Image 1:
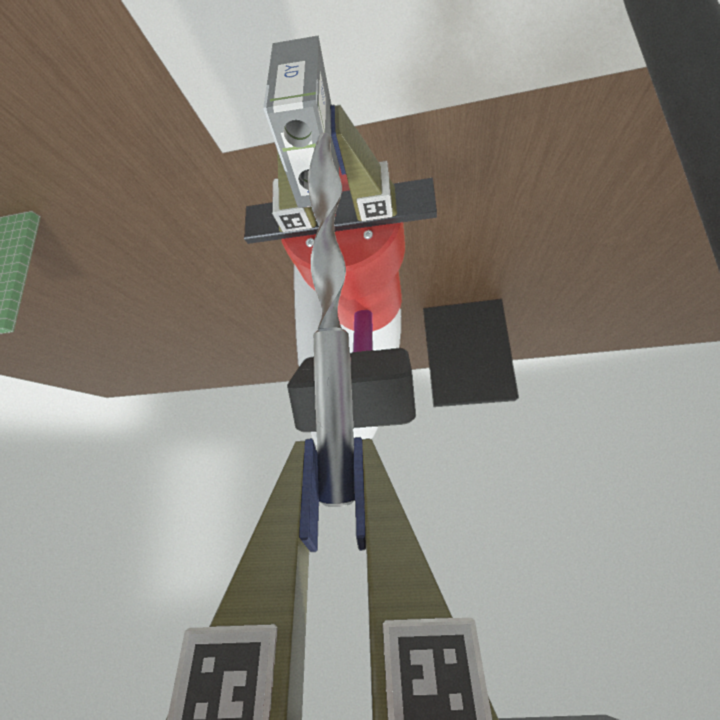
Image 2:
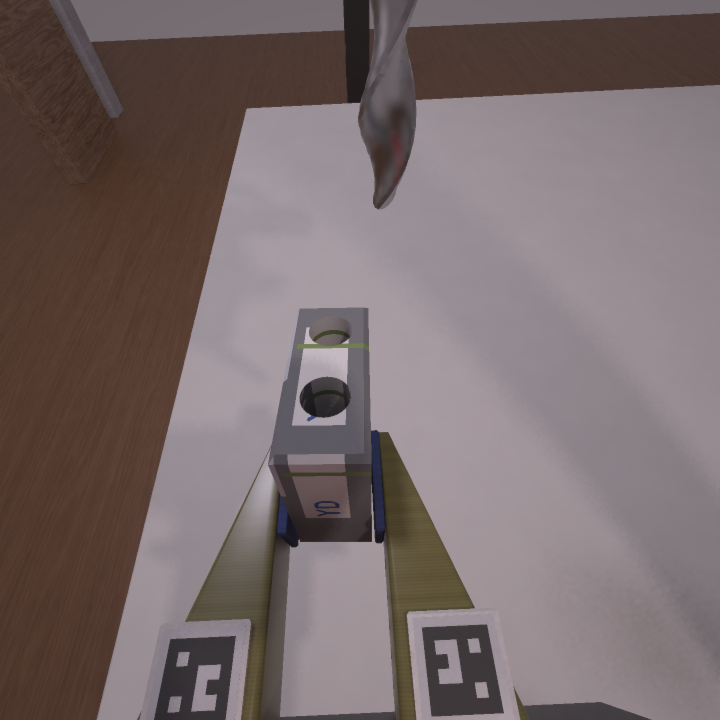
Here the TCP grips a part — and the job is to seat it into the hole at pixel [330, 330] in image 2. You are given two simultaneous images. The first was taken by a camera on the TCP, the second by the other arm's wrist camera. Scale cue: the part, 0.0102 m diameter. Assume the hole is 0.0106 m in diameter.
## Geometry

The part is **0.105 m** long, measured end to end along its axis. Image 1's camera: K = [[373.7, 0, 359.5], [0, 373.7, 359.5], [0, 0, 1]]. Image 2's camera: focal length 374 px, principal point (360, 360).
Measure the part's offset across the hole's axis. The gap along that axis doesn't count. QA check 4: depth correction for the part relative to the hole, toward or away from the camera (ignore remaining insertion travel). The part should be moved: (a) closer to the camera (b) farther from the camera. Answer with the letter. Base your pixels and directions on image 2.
a

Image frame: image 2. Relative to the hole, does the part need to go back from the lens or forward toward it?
Forward toward the lens, 13 mm.

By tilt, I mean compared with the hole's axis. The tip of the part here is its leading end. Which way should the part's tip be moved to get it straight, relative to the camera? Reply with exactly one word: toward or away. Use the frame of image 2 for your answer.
toward

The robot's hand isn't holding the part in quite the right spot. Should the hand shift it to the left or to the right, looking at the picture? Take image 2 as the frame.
It should shift it to the left.

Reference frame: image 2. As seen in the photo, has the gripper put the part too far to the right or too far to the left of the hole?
It has put it too far to the right.
